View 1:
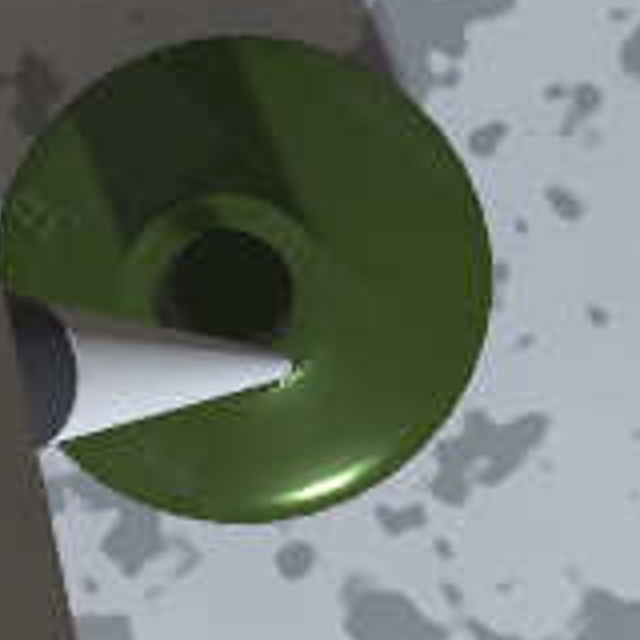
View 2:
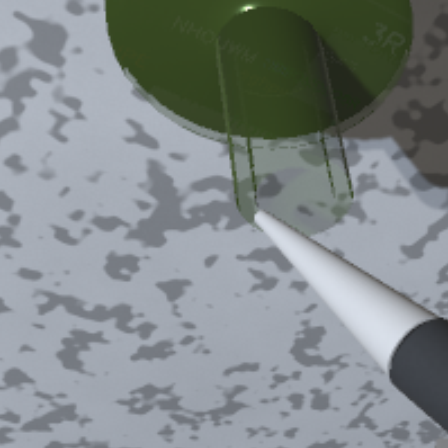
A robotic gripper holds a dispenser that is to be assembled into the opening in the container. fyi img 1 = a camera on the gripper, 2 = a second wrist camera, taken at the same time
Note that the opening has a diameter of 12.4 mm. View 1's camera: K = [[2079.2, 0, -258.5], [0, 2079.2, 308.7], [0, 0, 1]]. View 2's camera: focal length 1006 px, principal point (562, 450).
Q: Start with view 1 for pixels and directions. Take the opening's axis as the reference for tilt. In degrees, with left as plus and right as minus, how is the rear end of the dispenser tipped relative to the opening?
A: +32.1°
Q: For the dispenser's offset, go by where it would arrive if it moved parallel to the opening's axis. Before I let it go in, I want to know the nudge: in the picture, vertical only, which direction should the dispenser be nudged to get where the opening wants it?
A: Up
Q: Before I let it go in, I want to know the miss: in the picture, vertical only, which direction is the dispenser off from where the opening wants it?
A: Down
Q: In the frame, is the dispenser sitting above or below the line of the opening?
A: Below
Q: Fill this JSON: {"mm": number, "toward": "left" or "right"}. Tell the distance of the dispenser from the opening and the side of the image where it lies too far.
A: {"mm": 5, "toward": "right"}
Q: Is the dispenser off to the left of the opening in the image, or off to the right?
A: It's off to the right.
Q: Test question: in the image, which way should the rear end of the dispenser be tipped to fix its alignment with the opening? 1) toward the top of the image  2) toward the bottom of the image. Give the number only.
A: 2
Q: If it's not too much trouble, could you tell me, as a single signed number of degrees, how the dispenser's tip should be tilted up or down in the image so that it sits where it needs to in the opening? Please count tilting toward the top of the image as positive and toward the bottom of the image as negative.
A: +2.0°
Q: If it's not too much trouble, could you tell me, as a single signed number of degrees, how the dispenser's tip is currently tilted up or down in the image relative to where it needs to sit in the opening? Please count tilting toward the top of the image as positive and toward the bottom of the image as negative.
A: -2.0°
